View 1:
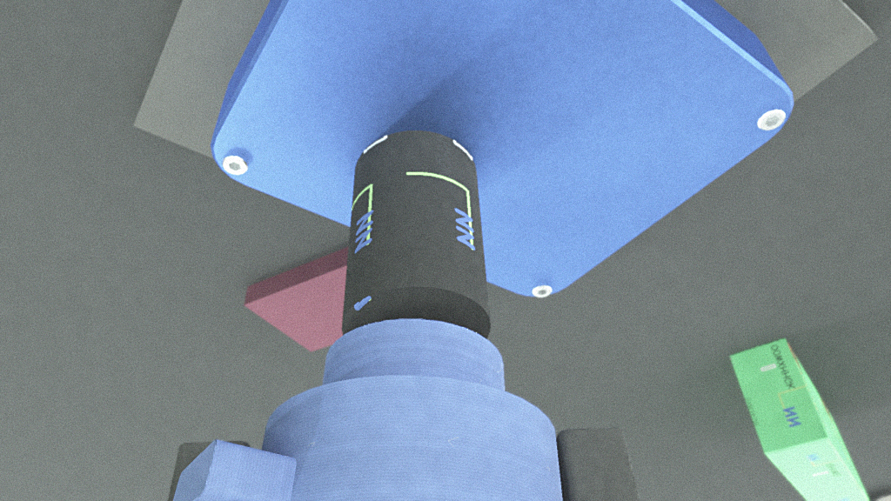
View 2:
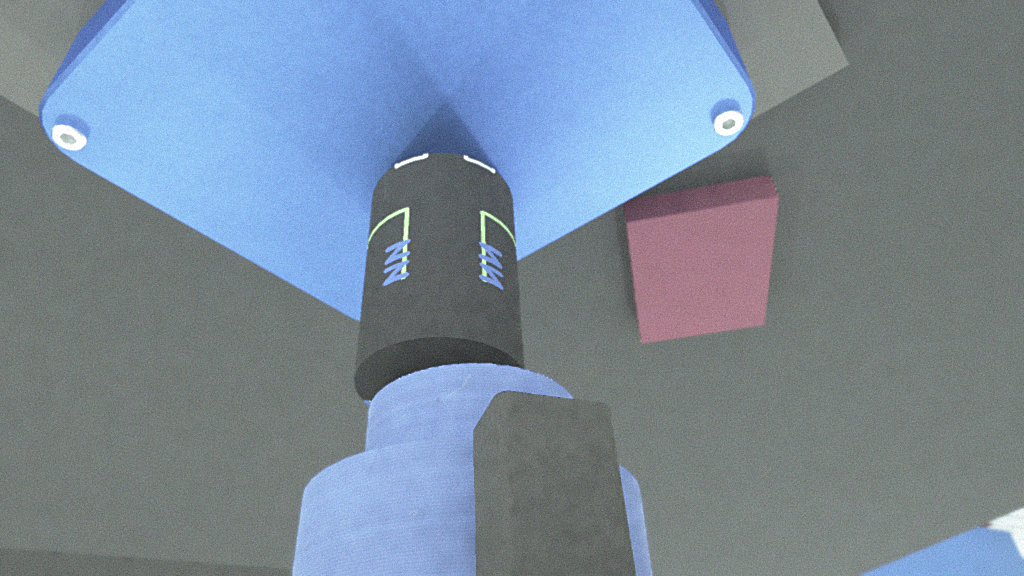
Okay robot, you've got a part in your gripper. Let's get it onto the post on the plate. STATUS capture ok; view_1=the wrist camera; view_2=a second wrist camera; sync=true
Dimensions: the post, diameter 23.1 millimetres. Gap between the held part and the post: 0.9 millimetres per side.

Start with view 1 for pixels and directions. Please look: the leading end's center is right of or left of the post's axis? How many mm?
0.3 mm left
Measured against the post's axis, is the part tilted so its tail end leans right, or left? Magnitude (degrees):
2 deg left
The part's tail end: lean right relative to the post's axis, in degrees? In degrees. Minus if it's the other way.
-2
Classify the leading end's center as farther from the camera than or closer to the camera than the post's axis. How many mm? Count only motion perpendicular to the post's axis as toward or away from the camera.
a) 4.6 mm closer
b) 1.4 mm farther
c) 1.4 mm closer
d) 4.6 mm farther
d
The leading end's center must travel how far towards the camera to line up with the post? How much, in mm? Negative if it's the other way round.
4.6
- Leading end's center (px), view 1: (414, 365)
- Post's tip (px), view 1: (416, 330)
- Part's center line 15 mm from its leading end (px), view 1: (411, 459)
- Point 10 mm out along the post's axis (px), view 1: (416, 389)
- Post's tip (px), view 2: (440, 384)
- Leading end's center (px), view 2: (473, 413)
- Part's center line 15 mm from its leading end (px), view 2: (473, 524)
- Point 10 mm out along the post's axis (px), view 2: (439, 453)
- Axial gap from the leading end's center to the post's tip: 3.6 mm
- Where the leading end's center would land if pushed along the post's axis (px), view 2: (472, 390)
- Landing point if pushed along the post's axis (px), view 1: (414, 345)
